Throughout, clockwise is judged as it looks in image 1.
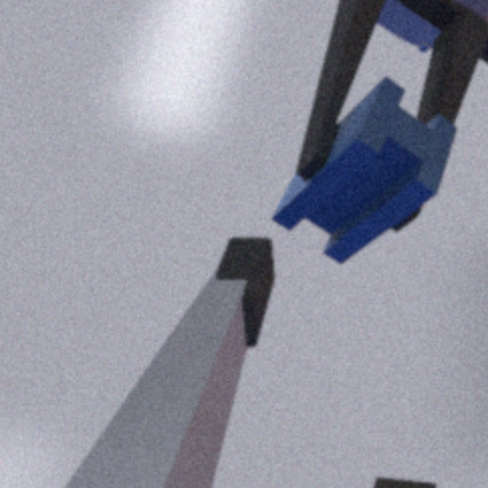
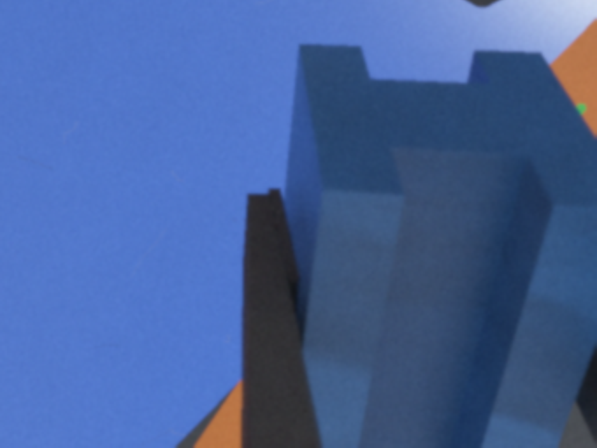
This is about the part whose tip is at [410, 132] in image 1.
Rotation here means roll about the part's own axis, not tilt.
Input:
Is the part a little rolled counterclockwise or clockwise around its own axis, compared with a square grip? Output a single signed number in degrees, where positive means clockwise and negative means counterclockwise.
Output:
4

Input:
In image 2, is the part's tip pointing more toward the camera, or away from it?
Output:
toward
